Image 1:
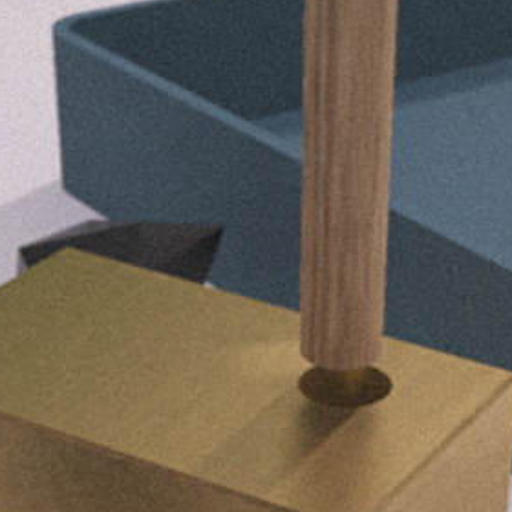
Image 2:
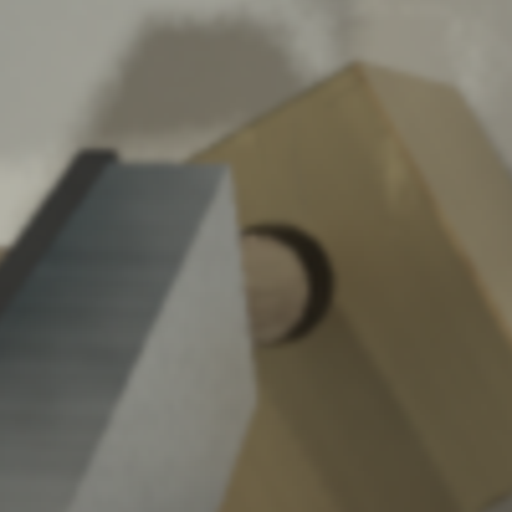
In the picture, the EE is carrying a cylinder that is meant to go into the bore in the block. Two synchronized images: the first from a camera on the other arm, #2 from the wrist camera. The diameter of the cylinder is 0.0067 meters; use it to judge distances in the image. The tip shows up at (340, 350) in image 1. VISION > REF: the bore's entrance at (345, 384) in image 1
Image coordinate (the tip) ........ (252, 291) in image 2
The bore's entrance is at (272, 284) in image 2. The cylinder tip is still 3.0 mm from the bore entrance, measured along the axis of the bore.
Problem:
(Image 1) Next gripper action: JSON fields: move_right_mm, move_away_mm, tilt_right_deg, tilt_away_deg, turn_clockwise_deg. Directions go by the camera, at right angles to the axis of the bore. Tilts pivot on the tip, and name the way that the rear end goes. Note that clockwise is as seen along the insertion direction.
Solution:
{"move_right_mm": 0.4, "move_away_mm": -0.2, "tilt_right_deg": 0, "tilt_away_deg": 0, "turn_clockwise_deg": 0}
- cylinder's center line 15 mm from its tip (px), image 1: (345, 179)
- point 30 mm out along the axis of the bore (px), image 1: (356, 28)
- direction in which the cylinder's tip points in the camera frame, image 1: [-0.02, 0.84, 0.54]
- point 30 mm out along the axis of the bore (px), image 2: (102, 303)
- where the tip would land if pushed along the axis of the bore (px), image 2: (266, 289)
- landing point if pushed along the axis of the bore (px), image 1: (339, 383)
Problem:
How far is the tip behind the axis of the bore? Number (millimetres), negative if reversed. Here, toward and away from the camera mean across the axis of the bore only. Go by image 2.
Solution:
+0.4
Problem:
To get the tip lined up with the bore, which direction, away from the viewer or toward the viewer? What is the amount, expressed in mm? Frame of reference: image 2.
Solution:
0.4 mm toward
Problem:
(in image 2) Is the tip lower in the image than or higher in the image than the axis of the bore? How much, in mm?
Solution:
0.3 mm lower
